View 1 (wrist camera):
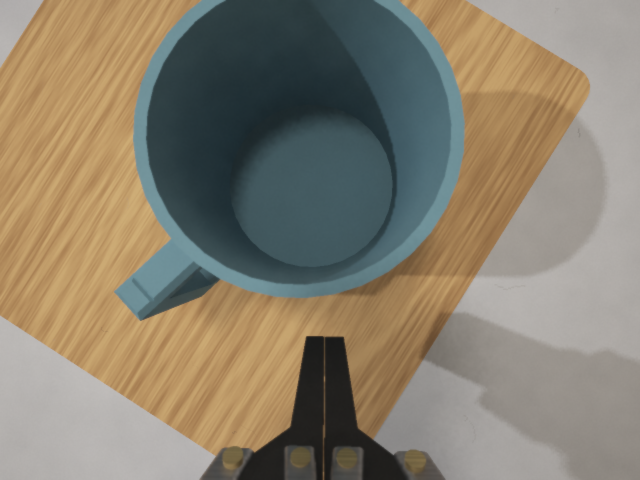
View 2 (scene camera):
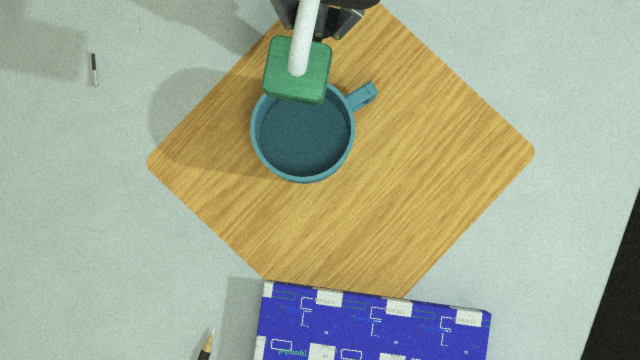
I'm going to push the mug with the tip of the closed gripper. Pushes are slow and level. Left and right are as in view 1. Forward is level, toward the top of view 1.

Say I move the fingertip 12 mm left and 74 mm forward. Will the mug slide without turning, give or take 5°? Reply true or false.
true
